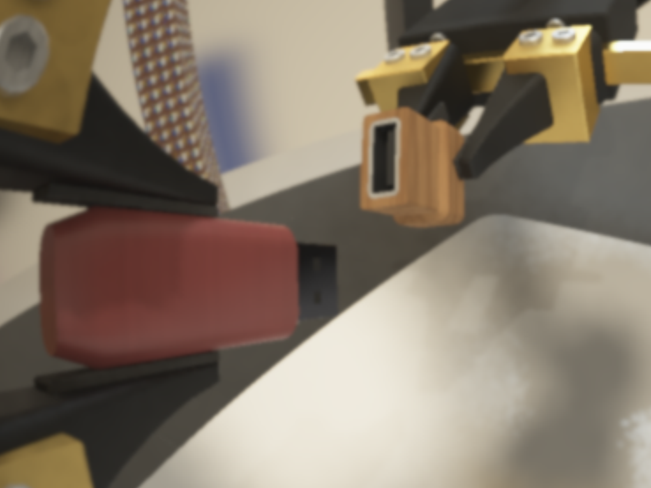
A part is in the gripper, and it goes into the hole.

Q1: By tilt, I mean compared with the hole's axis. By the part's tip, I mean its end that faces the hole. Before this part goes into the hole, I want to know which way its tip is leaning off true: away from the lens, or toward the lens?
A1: Toward the lens
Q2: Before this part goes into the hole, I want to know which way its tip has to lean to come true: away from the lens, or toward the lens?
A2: Away from the lens
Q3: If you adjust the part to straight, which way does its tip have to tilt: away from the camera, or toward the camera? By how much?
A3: Away from the camera, 3 degrees
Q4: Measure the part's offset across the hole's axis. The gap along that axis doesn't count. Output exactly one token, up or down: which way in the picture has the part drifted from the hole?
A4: down
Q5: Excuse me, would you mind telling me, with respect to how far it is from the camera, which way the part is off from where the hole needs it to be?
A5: Too far from the camera
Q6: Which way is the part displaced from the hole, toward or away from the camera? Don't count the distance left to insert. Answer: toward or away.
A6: away
